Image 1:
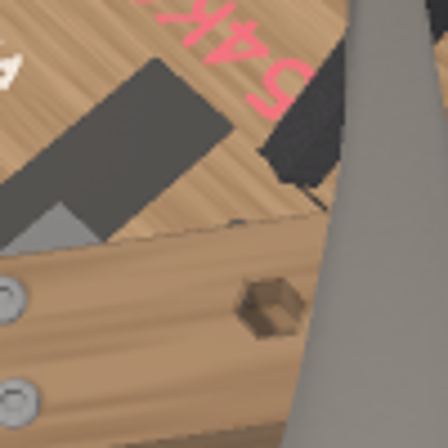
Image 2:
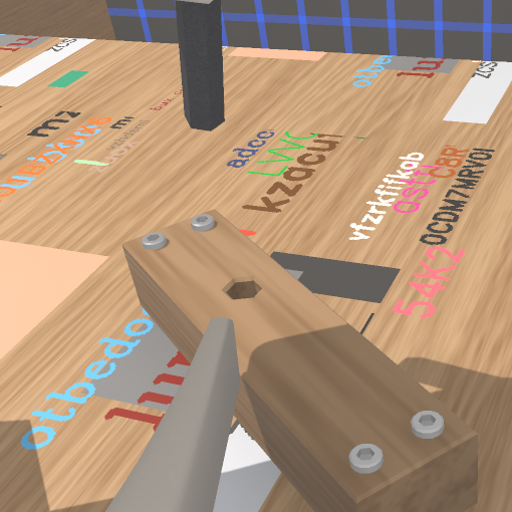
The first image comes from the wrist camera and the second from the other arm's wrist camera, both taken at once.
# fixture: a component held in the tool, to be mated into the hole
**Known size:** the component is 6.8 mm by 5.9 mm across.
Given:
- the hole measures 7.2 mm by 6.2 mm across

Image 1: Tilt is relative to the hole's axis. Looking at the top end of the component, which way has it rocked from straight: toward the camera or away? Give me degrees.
Away from the camera, 6°

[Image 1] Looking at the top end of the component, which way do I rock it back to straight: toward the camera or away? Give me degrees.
Toward the camera, 6°

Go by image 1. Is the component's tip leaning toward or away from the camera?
It's leaning toward the camera.

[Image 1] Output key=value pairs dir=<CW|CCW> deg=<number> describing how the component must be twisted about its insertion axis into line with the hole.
dir=CCW deg=9

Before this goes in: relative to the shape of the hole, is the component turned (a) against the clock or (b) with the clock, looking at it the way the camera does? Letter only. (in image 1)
b

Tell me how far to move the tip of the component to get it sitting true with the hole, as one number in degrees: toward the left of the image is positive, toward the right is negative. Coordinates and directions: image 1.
-18°

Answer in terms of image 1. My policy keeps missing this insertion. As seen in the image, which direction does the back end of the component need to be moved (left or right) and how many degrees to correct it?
Left, 18 degrees
